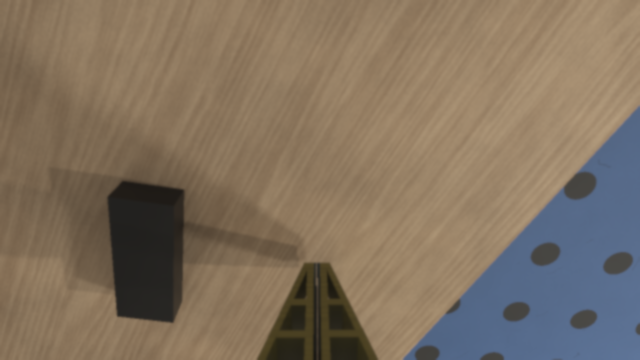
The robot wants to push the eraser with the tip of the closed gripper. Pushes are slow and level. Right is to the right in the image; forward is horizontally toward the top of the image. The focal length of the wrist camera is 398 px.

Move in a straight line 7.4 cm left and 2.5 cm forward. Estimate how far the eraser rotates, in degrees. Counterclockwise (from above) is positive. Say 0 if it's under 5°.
53

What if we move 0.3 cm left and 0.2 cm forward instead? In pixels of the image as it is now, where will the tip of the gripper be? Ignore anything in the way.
(308, 269)
